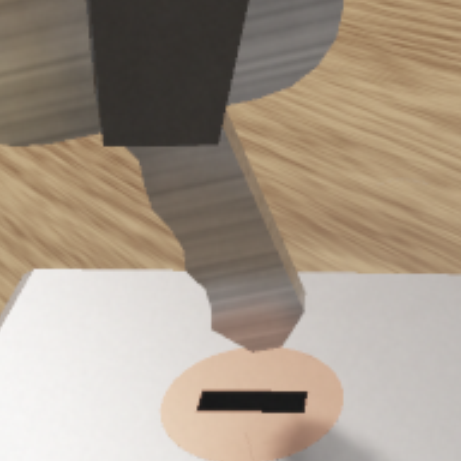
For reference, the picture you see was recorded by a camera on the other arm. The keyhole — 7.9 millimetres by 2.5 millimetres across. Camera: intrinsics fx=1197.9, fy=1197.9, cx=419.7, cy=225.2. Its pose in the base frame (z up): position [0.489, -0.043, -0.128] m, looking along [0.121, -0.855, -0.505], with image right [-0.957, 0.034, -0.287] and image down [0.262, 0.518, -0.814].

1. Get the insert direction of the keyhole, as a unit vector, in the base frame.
[0.28, 0.00, -0.96]
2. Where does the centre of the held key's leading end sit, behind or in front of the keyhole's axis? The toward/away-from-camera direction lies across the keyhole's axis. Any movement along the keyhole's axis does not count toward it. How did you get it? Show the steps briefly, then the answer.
Tip at [268, 339], keyhole at [252, 401]
Gap along the axis ≈ 4.7 mm
Pushed straight in, it lands at [272, 390]
Its miss has a component of 9.3 px away from the viewer
Scale that way ≈ 8.53 px/mm
Offset = 9.3 / 8.53 = 1.1 mm
Final answer: Behind
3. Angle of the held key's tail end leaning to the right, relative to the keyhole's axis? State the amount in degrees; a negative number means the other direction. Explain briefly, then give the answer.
Tip at [268, 339]
10 mm back along its center line: [221, 241]
If it were straight, that would be at [257, 221]
The difference has a component of 38.3 px to the left
At about 14.93 px/mm, that's 38.3 / 14.93 = 2.6 mm
Its tail end leans asin(2.6 / 10) = 15° that way, so its tip points to the right
Final answer: -15
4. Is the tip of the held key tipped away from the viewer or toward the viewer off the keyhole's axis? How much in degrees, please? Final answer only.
8° away
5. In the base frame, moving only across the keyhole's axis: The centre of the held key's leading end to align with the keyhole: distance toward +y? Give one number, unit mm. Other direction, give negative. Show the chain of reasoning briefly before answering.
Move to the right ≈ -1.6 mm, along [-0.95, -0.14, -0.28]
Move away from the viewer ≈ -1.1 mm, along [0.13, -0.99, 0.04]
y: -1.6 × -0.14 + -1.1 × -0.99 = 1.3 mm
Final answer: 1.3
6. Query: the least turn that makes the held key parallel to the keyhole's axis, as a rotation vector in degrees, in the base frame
[10, -14, 3]
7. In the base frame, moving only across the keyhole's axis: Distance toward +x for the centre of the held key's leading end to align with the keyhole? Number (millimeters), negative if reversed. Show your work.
Move to the right ≈ -1.6 mm, along [-0.95, -0.14, -0.28]
Move away from the viewer ≈ -1.1 mm, along [0.13, -0.99, 0.04]
x: -1.6 × -0.95 + -1.1 × 0.13 = 1.4 mm
Final answer: 1.4
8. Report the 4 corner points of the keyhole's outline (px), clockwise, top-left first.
[202, 390], [308, 391], [304, 413], [195, 411]
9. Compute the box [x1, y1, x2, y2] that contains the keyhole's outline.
[195, 390, 308, 413]
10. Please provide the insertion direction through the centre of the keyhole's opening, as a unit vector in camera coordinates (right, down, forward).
[0.01, 0.86, 0.52]
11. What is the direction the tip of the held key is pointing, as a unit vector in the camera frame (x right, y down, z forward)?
[0.24, 0.72, 0.65]
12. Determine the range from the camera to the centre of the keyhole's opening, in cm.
9.0 cm
